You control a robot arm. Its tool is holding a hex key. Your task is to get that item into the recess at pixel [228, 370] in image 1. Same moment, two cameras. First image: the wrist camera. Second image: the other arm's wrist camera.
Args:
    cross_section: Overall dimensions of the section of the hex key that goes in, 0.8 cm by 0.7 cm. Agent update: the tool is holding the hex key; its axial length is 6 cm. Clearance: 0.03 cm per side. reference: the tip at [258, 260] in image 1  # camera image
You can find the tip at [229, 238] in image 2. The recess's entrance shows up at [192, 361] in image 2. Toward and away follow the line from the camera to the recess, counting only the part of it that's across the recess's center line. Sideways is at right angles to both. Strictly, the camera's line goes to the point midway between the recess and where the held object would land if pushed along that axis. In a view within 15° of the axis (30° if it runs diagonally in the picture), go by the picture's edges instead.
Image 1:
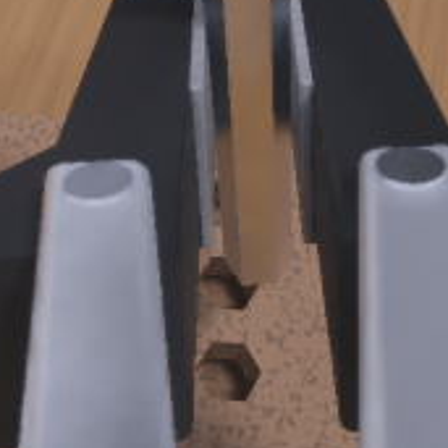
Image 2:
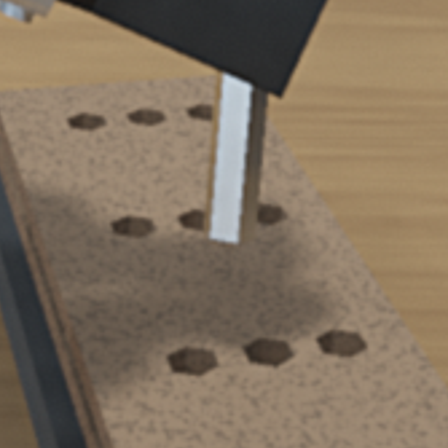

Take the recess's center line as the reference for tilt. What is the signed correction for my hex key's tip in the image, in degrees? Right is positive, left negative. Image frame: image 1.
-15°

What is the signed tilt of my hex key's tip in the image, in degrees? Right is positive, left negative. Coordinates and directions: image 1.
15°

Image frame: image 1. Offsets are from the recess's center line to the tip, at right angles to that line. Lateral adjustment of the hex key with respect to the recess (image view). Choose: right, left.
Right

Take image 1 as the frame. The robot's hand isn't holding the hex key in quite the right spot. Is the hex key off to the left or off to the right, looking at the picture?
It's off to the left.

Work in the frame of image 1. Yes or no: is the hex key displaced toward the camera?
No

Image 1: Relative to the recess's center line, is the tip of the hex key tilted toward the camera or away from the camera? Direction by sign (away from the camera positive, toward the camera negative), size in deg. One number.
0
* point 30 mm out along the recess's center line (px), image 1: [279, 269]
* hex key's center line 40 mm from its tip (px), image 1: [247, 22]
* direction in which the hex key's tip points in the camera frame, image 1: [0.02, 0.70, 0.71]
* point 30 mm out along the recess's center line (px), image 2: [196, 189]
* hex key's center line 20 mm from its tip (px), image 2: [240, 106]
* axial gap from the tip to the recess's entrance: 21.2 mm
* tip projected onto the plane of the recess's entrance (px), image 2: [224, 356]
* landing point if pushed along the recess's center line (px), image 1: [225, 332]

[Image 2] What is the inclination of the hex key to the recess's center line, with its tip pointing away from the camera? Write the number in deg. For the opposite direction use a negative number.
-14

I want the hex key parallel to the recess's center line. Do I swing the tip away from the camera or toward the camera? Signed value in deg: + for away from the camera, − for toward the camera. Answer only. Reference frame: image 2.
14

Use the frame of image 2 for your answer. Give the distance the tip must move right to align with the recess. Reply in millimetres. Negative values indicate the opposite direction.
-5.0

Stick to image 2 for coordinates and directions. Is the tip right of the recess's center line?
yes
